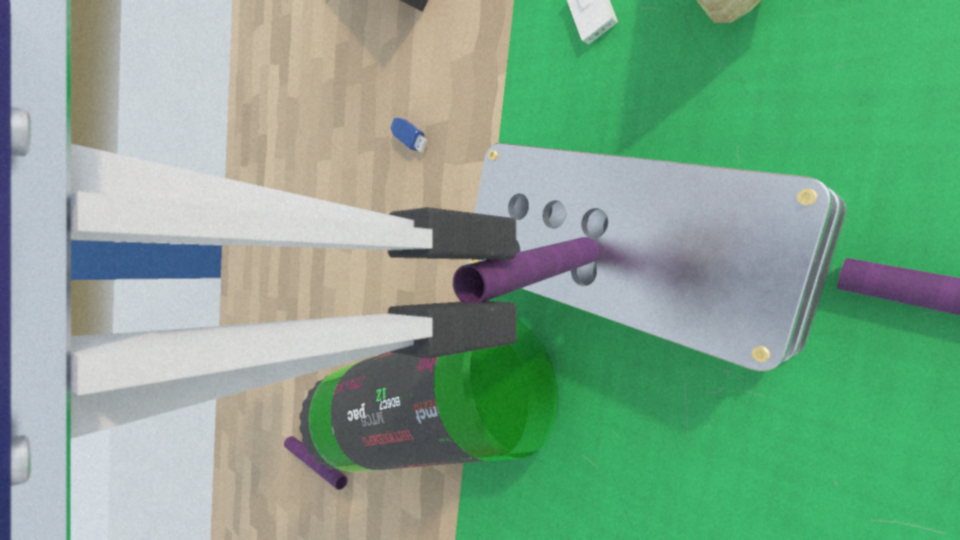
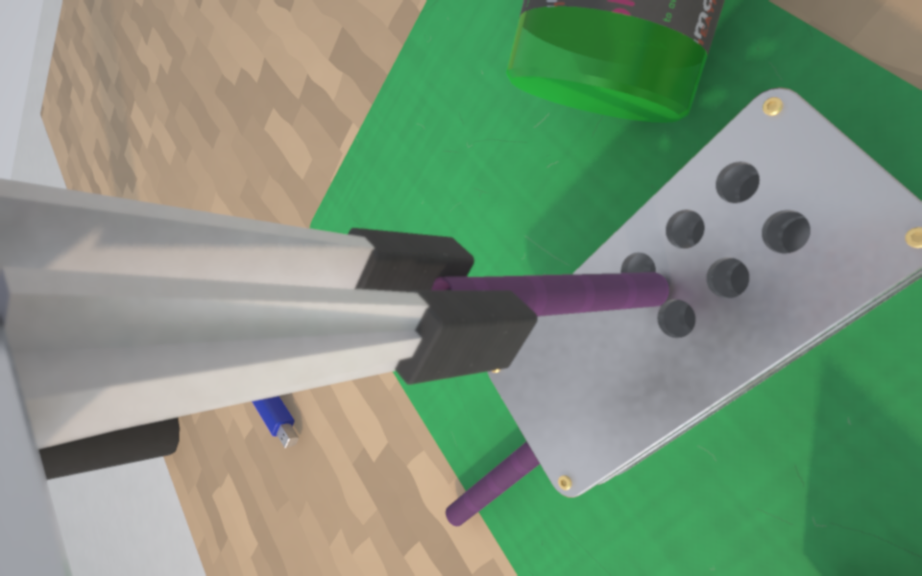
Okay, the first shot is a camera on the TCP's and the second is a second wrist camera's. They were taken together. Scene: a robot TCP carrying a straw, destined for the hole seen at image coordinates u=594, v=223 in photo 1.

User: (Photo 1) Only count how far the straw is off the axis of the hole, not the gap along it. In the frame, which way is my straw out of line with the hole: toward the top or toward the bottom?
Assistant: bottom

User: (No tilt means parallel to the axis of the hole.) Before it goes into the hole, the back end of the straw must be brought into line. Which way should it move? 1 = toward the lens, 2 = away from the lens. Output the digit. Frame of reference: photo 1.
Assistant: 2

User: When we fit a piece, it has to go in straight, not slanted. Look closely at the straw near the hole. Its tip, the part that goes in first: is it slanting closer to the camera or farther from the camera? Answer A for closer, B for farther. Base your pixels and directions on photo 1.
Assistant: B

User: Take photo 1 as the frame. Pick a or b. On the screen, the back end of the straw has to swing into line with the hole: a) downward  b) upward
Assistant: b

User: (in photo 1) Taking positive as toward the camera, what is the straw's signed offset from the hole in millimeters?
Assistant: -2 mm

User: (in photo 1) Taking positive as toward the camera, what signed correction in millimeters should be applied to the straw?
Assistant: +2 mm

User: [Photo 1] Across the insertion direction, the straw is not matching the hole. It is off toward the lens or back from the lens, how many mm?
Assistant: Back from the lens, 2 mm.
